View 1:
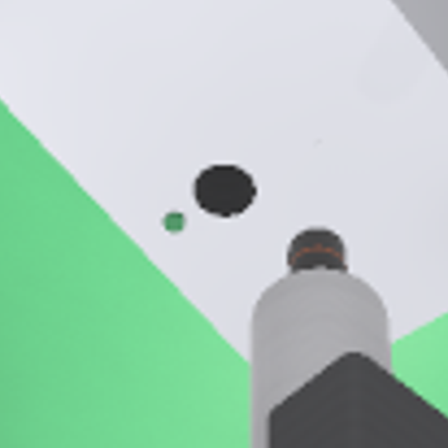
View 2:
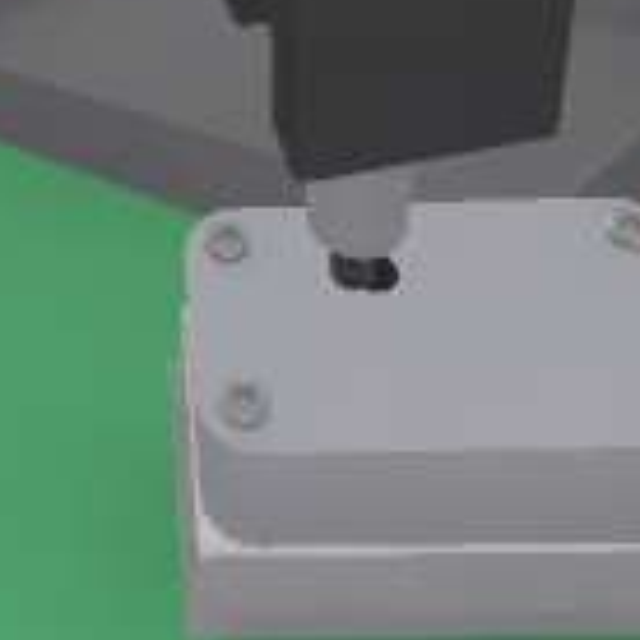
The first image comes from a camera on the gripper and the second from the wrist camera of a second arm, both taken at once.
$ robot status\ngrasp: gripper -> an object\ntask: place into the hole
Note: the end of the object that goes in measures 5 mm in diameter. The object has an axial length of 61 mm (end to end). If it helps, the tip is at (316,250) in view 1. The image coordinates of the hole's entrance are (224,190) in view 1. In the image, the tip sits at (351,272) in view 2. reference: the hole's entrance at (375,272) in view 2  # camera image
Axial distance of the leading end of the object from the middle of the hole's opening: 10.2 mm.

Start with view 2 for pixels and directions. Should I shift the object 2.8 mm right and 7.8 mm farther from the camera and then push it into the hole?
Yes. It's already straight, so go ahead.
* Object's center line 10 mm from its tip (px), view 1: (319,319)
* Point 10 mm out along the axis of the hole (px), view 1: (220,256)
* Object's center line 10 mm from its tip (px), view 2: (355,220)
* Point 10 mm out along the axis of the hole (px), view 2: (378,221)
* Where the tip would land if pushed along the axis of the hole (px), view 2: (348,324)
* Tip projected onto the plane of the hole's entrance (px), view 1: (316,184)
